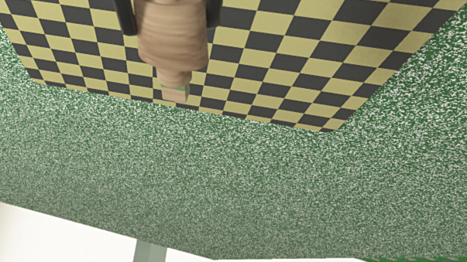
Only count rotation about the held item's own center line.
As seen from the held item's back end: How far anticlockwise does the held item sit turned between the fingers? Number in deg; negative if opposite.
-20.0
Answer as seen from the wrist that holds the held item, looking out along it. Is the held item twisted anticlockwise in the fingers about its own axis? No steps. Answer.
No
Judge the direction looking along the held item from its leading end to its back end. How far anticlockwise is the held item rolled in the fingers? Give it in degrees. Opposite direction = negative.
+20.0
